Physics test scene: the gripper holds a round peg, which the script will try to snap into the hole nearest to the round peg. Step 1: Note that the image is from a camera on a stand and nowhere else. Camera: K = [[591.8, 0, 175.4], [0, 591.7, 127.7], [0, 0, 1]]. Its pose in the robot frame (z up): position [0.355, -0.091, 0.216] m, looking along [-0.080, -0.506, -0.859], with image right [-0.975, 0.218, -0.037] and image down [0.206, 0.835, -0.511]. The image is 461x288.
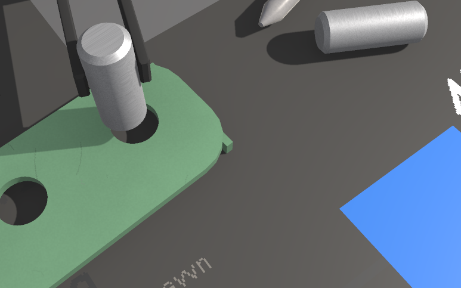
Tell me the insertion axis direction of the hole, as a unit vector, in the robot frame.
[0.00, 0.00, -1.00]

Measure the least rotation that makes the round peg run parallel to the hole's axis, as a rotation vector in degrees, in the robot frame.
[-1, -2, 0]

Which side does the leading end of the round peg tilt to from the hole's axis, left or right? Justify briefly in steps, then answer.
Leading end at [124, 114]
30 mm back along its center line: [110, 65]
If it were straight, that would be at [114, 66]
The difference has a component of 3.6 px left
At about 3.0 px/mm, that's 3.6 / 3.0 = 1.2 mm
Its top leans asin(1.2 / 30) = 2° that way, so its leading end points right
=> Right

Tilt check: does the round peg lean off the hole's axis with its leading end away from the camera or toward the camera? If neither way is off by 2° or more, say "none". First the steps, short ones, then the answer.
If it were straight, the round peg would be seen about 33° from end-on
It's seen about 34° from end-on
Its top leans 34 - 33 = 1° away from the camera, so its leading end points toward the camera
=> none

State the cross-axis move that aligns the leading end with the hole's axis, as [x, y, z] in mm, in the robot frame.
[-3.1, 0.6, 0.0]

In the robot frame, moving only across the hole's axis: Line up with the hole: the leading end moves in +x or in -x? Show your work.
Move right ≈ 3.1 mm, along [-1.00, 0.01, 0.00]
Move away from the camera ≈ -0.5 mm, along [-0.01, -1.00, 0.00]
x: 3.1 × -1.0 + -0.5 × -0.01 = -3.1 mm
=> -x

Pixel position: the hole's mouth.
[134, 122]

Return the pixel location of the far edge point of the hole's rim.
[129, 101]

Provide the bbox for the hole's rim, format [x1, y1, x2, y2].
[109, 101, 158, 143]

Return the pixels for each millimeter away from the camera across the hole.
2.2

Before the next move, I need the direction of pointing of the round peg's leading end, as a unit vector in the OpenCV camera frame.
[0.08, 0.52, 0.85]

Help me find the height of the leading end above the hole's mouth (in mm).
6.2

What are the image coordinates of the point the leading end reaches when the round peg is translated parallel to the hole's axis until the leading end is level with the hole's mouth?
[125, 122]
